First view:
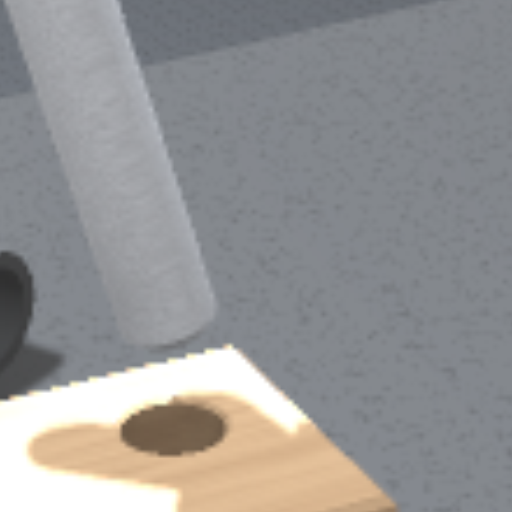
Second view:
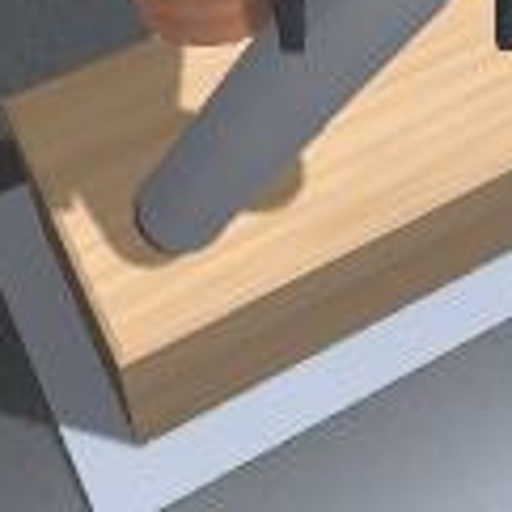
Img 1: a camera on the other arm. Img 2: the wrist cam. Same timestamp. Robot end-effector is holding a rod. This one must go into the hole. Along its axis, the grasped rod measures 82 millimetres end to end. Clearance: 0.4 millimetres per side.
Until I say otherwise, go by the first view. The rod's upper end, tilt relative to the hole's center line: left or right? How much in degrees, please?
left, 16 deg
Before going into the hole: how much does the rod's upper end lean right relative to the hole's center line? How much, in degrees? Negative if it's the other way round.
-16
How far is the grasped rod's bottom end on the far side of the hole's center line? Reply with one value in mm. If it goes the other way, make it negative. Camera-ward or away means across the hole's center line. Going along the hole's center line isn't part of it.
3.7
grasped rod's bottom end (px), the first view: (173, 333)
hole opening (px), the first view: (173, 425)
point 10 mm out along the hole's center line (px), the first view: (172, 346)
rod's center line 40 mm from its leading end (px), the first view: (63, 7)
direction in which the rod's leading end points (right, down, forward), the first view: [0.24, 0.87, 0.42]
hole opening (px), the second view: (181, 207)
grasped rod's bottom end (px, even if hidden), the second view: (178, 211)
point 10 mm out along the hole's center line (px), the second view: (180, 181)
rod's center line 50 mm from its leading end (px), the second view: (320, 47)
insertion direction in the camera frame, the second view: [-0.14, 0.48, 0.87]
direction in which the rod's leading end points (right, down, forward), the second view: [-0.41, 0.46, 0.79]
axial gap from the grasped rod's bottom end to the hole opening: 9.7 mm
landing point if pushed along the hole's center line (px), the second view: (179, 235)
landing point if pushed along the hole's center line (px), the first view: (174, 408)
